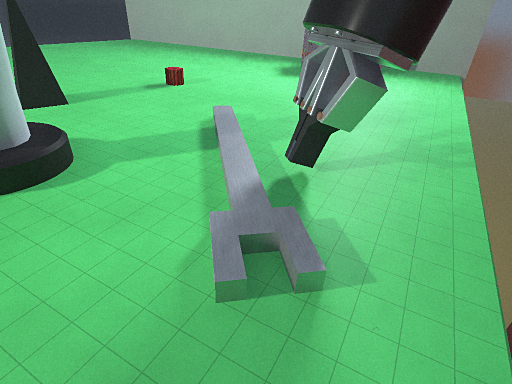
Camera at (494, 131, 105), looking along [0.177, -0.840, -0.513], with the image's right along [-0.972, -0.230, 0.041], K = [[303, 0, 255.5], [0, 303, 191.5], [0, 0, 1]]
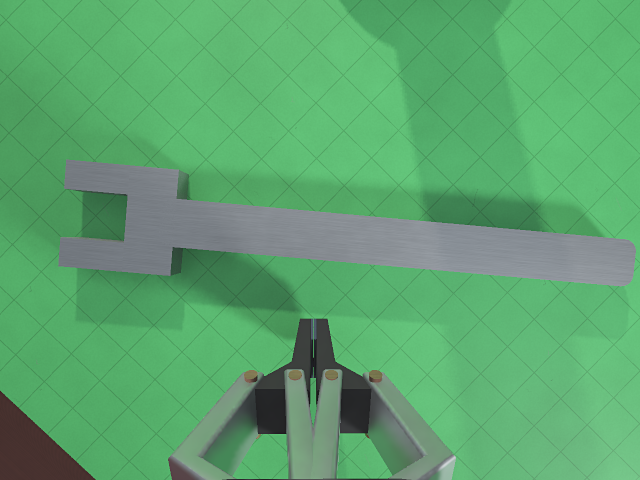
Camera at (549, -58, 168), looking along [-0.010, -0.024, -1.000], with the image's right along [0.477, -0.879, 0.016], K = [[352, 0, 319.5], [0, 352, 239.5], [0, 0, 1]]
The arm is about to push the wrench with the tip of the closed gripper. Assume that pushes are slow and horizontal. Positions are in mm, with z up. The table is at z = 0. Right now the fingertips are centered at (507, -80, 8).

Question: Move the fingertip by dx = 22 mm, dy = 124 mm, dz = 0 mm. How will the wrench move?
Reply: It slides, and turns clockwise by about 20° (seen from above).

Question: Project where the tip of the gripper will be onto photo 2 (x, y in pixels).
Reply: (94, 164)

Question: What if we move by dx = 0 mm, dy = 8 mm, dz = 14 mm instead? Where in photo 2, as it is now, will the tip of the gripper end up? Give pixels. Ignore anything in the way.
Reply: (296, 338)

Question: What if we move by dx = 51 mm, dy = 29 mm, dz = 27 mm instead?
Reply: (311, 204)

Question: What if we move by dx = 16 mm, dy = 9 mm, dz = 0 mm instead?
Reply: (313, 297)
